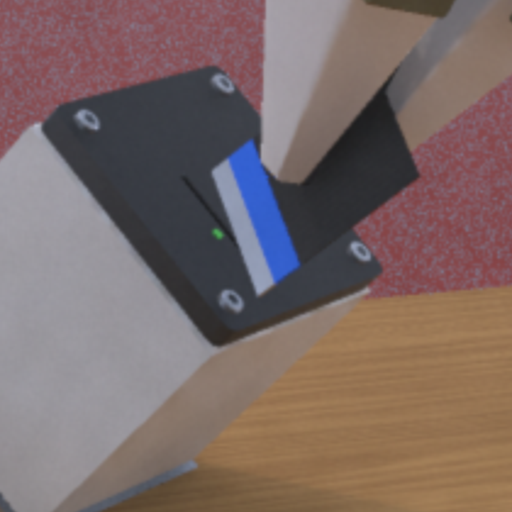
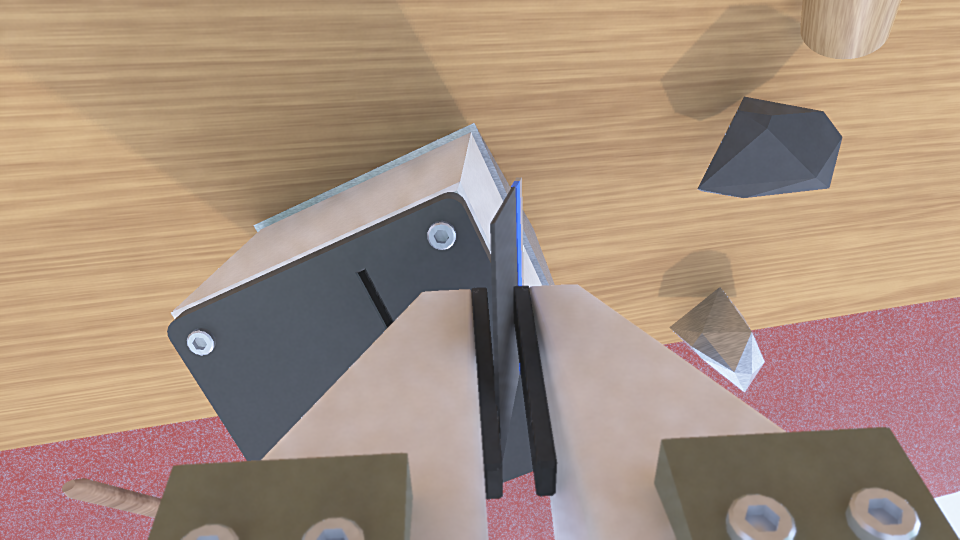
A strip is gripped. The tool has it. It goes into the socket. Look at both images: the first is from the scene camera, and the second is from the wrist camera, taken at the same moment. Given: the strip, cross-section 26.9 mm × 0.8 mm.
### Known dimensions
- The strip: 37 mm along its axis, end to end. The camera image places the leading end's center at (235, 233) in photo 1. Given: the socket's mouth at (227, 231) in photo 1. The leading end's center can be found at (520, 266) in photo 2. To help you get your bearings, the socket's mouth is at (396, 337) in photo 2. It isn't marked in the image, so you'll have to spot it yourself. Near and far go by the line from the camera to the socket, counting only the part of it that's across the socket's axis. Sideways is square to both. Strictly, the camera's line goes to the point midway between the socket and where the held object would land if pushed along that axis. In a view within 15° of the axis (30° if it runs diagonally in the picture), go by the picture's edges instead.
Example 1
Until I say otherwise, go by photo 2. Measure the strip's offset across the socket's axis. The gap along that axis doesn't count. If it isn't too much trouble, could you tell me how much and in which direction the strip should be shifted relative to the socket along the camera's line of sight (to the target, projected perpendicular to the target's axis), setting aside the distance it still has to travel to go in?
22.5 mm away from the camera
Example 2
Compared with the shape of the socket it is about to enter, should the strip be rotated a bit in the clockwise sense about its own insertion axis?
No
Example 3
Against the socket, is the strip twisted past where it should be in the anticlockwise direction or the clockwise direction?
clockwise
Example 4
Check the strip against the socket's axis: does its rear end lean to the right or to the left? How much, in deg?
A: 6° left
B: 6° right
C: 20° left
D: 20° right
A
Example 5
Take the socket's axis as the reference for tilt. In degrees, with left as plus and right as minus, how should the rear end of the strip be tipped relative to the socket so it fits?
-6°
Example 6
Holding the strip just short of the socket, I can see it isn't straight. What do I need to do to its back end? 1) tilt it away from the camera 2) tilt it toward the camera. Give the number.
1
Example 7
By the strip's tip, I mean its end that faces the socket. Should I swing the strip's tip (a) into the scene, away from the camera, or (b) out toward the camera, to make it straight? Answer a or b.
b
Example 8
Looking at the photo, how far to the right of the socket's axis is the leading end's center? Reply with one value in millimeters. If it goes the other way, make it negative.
18.5
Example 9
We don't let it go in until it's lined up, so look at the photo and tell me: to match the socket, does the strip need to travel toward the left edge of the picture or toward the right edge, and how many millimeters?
Toward the left edge, 18.5 mm
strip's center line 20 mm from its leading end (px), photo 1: (319, 169)
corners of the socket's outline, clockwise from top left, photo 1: (181, 177), (185, 175), (273, 285), (269, 287)
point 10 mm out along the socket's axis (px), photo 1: (260, 197)
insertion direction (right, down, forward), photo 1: [-0.50, 0.54, 0.68]
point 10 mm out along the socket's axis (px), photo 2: (388, 361)
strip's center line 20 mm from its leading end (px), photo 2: (509, 304)
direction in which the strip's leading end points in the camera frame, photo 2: [0.12, -0.24, 0.96]
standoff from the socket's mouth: 17.5 mm
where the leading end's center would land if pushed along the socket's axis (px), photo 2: (517, 234)
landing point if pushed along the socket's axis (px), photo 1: (176, 294)
